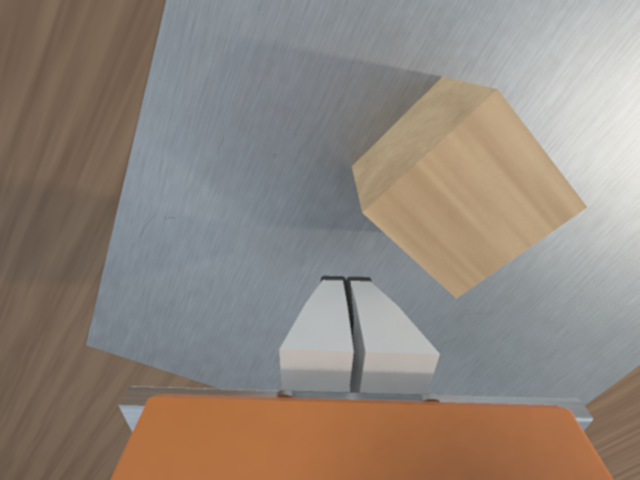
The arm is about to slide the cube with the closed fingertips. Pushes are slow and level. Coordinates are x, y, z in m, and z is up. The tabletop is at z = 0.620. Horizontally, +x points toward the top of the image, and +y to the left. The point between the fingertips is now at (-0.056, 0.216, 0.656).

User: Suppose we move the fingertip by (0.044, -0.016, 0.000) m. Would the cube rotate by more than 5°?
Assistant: Yes

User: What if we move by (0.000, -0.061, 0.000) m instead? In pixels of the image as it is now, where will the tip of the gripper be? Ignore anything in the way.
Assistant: (509, 292)

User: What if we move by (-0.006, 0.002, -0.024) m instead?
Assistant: (338, 269)

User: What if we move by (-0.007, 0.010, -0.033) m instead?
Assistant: (320, 260)

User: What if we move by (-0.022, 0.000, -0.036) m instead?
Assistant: (339, 283)

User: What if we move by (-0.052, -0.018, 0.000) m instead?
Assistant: (381, 386)

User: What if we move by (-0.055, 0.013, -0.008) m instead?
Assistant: (312, 374)

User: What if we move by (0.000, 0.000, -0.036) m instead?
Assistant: (341, 244)
